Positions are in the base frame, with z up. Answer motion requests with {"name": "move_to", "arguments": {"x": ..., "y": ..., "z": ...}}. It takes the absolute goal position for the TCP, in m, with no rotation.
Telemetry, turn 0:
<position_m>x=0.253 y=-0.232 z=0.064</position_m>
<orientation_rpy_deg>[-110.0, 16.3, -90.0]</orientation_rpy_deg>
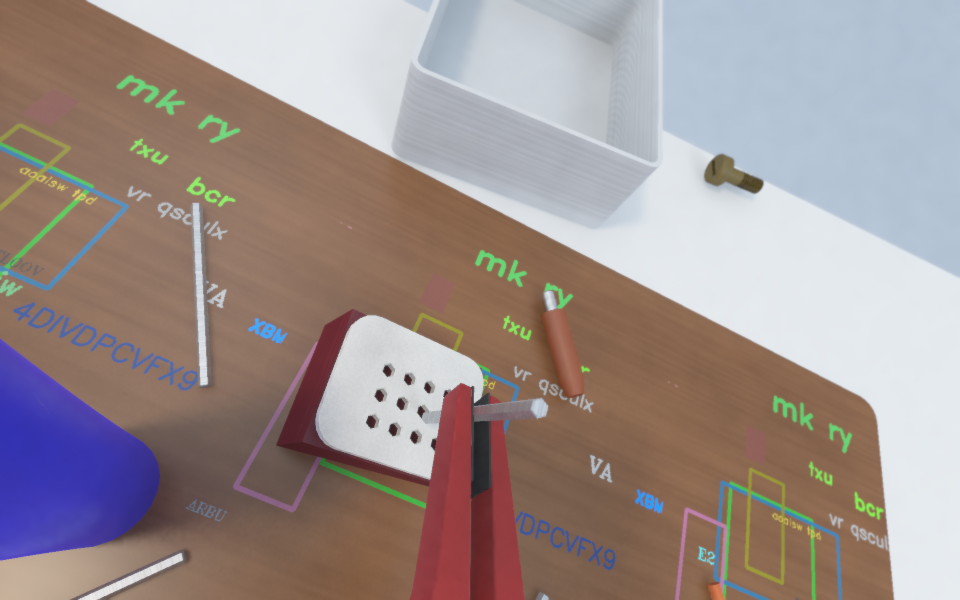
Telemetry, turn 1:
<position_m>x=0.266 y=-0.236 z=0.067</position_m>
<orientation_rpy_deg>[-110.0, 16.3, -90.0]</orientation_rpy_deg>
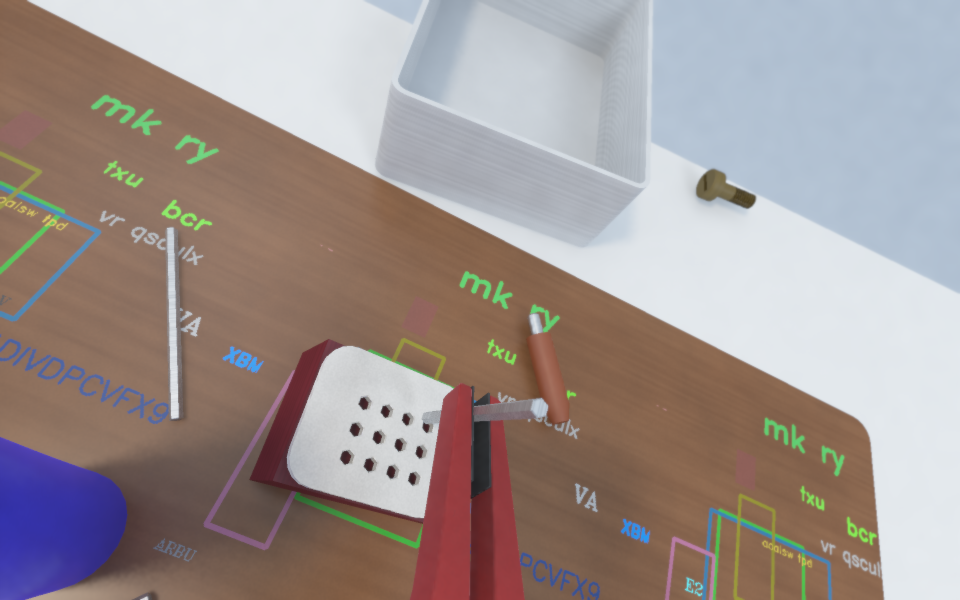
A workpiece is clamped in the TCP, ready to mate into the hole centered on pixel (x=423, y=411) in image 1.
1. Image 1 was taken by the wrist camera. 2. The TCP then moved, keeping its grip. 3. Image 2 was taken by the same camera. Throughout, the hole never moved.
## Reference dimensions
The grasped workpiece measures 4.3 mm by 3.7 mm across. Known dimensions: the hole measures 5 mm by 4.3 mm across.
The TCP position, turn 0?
x=0.253 y=-0.232 z=0.064

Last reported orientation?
[-110.0, 16.3, -90.0]
